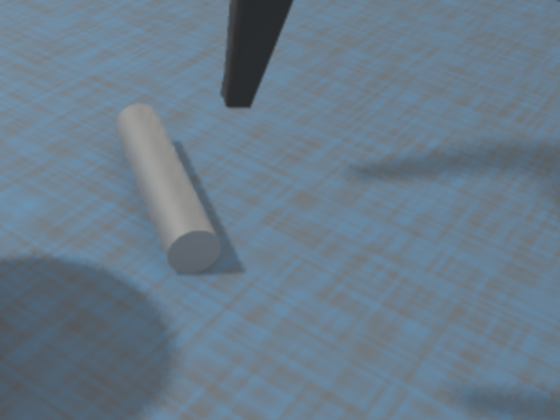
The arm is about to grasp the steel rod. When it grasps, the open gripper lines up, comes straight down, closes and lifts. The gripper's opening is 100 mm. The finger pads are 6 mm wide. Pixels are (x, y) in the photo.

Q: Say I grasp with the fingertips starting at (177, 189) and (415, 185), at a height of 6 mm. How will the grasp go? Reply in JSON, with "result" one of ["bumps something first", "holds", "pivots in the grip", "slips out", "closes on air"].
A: {"result": "bumps something first"}
